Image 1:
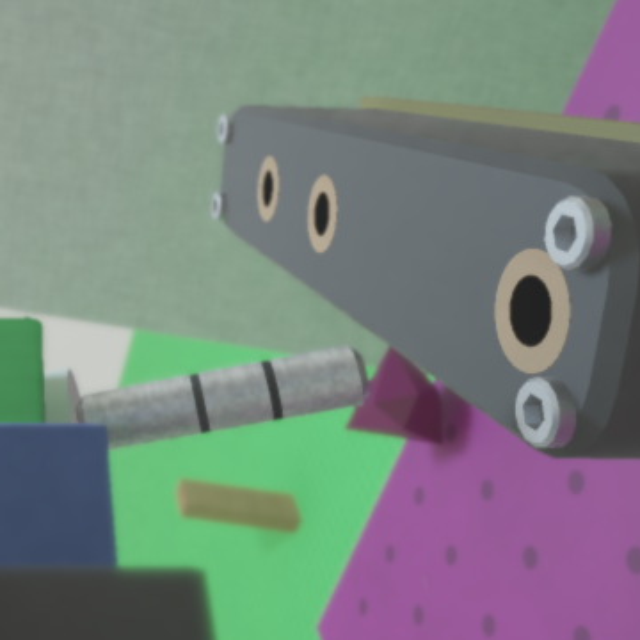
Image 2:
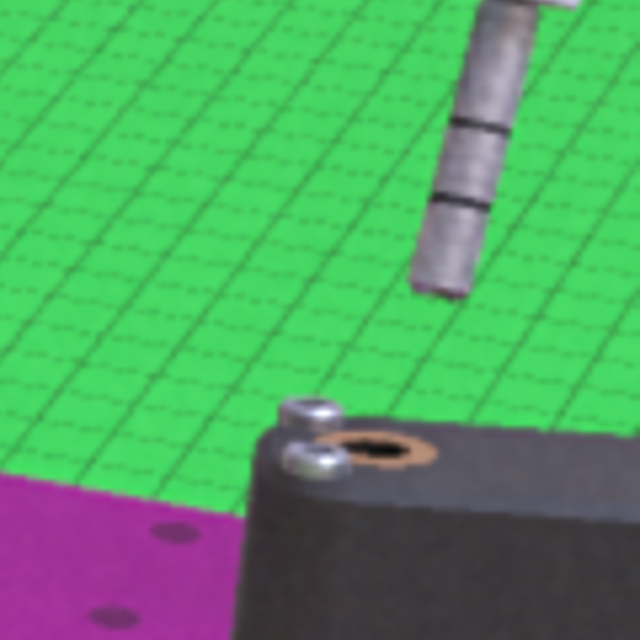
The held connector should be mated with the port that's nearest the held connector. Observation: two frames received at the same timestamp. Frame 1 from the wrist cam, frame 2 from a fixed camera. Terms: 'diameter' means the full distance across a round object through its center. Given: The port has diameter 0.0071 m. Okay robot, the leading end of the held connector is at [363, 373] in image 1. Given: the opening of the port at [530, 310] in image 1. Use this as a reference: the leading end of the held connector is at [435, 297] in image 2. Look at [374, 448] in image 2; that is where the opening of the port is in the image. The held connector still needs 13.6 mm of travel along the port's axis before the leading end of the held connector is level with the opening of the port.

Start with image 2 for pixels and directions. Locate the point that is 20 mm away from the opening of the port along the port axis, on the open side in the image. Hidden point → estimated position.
[400, 252]
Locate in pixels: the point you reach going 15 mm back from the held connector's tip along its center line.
[474, 147]
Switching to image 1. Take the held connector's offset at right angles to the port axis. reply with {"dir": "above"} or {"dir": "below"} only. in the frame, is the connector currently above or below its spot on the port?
{"dir": "below"}
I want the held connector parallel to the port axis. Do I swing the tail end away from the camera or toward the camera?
Toward
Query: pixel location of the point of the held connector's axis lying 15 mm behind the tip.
[218, 399]
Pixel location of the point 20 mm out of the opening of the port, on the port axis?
[328, 306]
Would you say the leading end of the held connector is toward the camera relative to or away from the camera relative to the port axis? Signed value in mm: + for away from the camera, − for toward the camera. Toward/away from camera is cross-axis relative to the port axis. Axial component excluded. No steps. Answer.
6.8
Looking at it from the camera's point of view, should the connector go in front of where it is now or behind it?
front
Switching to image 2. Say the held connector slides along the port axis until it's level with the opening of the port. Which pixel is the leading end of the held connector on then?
[417, 429]
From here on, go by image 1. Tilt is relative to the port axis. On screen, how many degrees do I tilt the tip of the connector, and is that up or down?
12.2°, down
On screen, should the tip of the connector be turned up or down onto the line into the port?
down
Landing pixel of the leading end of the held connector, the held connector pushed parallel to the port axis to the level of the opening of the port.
[492, 375]
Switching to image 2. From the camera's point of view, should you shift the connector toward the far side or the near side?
The near side
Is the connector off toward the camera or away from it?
away
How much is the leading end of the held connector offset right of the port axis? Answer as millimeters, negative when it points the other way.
3.9
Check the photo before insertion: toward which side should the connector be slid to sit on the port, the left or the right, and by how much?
The left, 3.9 mm
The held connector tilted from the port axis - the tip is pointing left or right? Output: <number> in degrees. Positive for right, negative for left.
-6.8
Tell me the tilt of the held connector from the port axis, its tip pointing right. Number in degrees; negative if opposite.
-6.8
